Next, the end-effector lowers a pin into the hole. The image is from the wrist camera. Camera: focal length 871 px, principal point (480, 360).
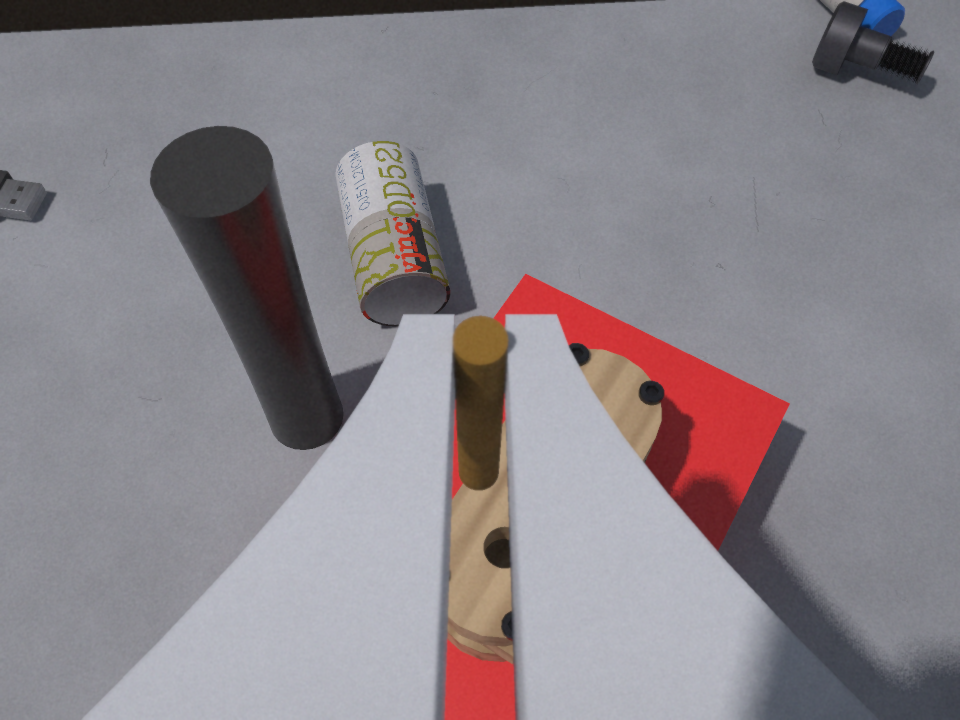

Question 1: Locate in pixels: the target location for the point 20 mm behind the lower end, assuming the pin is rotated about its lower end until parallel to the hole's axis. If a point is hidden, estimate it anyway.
(478, 420)

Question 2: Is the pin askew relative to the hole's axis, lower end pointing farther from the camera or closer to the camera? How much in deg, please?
3 degrees farther

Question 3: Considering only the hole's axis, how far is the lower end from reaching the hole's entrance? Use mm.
28.1 mm

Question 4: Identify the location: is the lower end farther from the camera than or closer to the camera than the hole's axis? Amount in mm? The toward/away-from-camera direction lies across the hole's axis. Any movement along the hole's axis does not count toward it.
4.3 mm farther

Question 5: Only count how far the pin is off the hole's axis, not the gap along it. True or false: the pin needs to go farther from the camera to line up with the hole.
False

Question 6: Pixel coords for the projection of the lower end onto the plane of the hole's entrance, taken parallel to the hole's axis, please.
(478, 525)

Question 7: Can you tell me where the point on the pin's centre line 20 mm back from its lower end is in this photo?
(479, 426)

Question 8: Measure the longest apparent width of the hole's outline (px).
43

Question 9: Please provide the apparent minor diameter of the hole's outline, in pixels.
42

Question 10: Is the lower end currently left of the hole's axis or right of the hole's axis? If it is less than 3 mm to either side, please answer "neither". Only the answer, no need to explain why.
Left

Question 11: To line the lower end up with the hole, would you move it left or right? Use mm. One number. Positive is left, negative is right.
-5.4

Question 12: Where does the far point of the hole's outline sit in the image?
(505, 526)

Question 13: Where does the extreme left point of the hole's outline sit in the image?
(483, 546)

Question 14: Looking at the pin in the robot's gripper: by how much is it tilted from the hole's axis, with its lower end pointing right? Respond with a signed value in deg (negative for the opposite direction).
0

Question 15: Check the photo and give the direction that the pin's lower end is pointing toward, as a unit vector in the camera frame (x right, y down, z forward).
[-0.01, 0.46, 0.89]

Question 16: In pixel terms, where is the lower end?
(478, 471)

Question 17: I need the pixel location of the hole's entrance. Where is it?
(504, 547)

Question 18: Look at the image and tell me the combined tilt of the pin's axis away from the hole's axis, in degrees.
3
